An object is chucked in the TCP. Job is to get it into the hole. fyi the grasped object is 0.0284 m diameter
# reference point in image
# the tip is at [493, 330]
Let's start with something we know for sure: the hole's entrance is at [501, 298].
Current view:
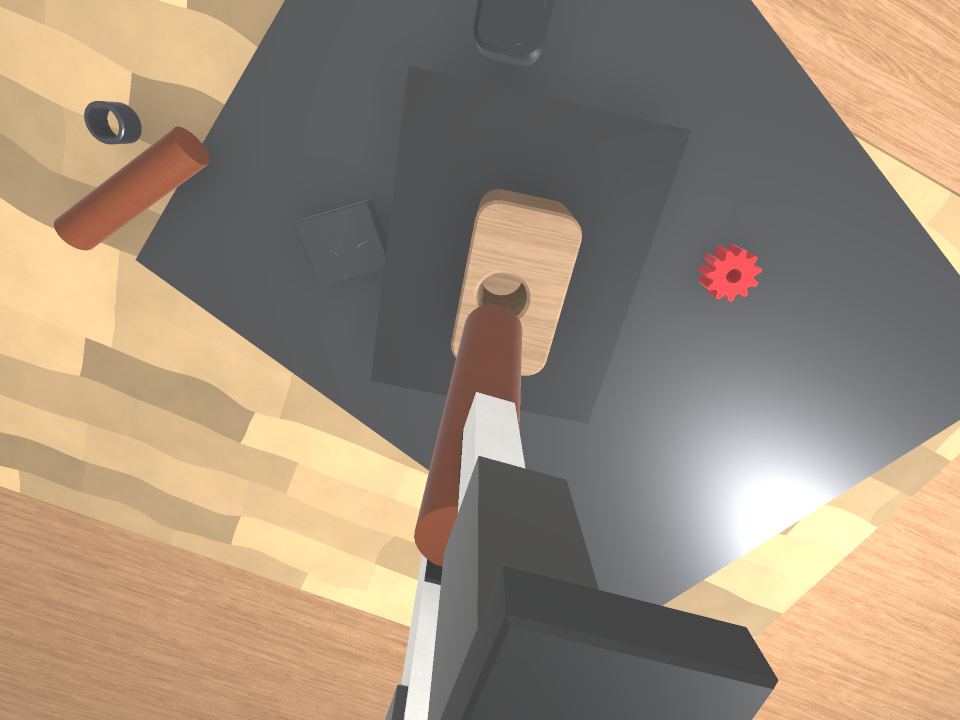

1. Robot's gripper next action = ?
Swing the object's back end 3° right and 7° toward the camera, pivoting on its tip. Move the object 4.1 mm right and 0.8 mm toward the camera. Then push it straight in.
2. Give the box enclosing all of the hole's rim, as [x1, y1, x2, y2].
[476, 273, 526, 321]
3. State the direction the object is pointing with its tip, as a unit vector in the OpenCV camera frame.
[0.09, -0.53, 0.84]
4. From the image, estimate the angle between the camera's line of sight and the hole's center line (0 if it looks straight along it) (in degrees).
18
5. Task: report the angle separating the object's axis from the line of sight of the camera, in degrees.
29
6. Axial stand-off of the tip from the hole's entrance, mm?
47.6 mm
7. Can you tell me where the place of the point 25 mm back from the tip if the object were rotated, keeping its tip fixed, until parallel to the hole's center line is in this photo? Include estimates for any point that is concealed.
[492, 352]
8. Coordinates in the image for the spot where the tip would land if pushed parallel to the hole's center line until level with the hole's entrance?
[494, 299]
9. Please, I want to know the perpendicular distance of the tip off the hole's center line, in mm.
4.2
